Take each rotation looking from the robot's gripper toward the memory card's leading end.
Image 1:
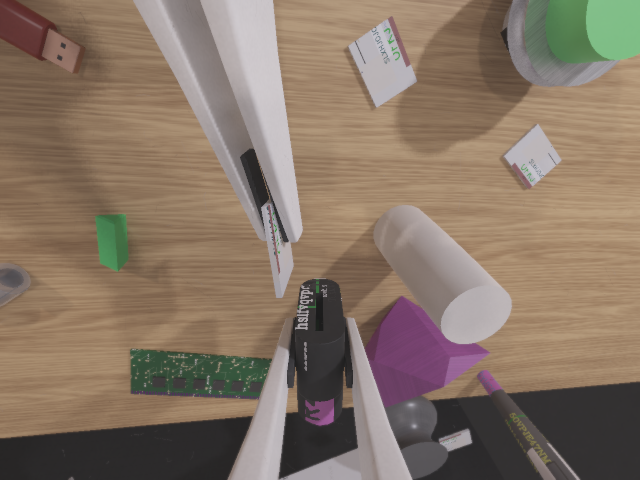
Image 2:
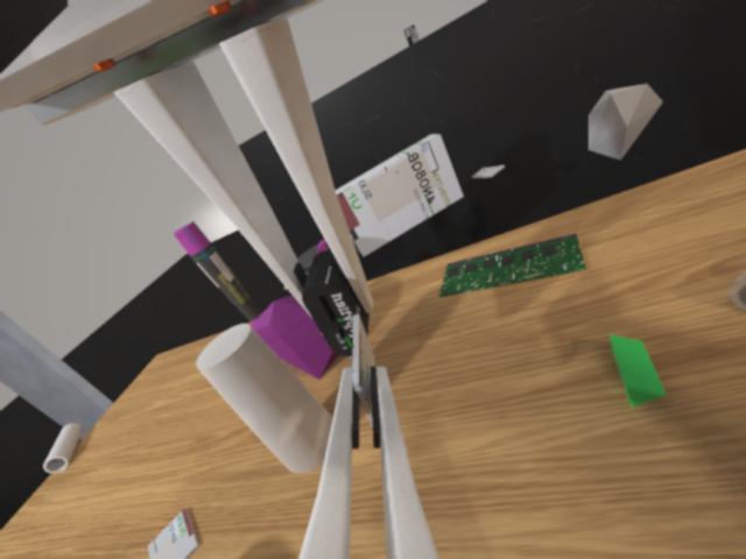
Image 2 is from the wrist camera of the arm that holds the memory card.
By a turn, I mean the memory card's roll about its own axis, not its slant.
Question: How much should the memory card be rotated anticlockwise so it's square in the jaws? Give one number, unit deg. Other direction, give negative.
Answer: -15
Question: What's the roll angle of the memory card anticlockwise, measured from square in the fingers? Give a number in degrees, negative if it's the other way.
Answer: 15
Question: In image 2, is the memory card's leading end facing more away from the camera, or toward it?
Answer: away
